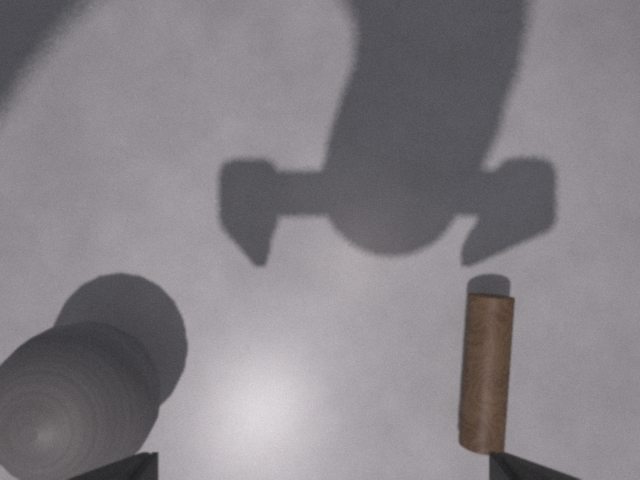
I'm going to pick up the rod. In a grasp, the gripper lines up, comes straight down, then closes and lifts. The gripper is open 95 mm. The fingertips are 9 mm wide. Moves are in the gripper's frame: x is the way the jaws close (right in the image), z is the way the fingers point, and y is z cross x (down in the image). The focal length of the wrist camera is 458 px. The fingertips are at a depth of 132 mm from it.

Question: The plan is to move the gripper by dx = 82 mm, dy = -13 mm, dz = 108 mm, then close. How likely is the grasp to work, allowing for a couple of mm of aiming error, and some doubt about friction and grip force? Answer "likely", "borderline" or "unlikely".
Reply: likely
